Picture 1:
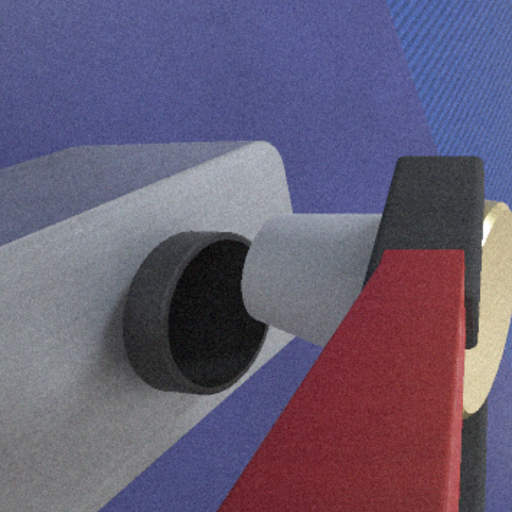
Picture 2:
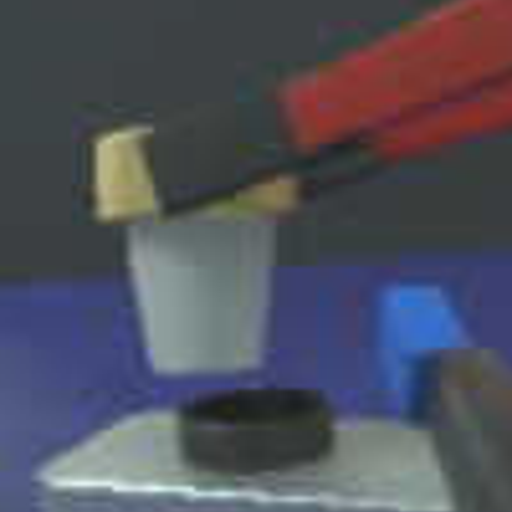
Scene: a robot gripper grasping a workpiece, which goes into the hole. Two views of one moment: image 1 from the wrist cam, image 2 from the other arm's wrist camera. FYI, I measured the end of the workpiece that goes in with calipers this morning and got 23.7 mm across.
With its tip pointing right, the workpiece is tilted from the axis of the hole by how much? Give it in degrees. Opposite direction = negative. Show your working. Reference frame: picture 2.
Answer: Tip at (207, 368)
20 mm back along its center line: (201, 248)
If it were straight, that would be at (197, 249)
The difference has a component of 3.4 px right
At about 6.07 px/mm, that's 3.4 / 6.07 = 0.6 mm
Its back end leans asin(0.6 / 20) = 2° that way, so its tip points left
So: -2
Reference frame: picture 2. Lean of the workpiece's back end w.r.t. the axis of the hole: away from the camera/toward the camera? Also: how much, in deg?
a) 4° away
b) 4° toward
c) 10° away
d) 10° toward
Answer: c
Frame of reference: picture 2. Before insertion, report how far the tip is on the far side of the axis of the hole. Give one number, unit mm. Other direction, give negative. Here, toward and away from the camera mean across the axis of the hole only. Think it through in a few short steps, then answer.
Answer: Picture 2: tip at (207, 368), hole at (253, 405)
Picture 1: tip at (274, 266), hole at (223, 311)
Let g be the gap along the axis, d the offset away from picture 2's camera, and s the offset to the right in picture 2
s ≈ -7.2 mm
In picture 2 it looks 6.6 mm out along the axis: 0.97 g + 0.26 d = 6.6
In picture 1 it looks -7.9 mm across the axis (down is positive): 0.58 d + 0.81 s = -7.9
Solving: g = 7.8 mm, d = -3.6 mm
So: -3.6
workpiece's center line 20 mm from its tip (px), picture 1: (382, 287)
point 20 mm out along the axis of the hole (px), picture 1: (325, 318)
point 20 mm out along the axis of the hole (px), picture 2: (244, 289)
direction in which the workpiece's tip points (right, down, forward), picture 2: [0.05, 1.00, 0.01]
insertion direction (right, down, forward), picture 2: [0.09, 0.98, 0.18]
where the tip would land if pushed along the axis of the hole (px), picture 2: (211, 414)
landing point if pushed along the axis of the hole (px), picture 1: (236, 265)
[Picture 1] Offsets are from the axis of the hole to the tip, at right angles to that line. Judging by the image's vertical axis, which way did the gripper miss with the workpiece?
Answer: Up
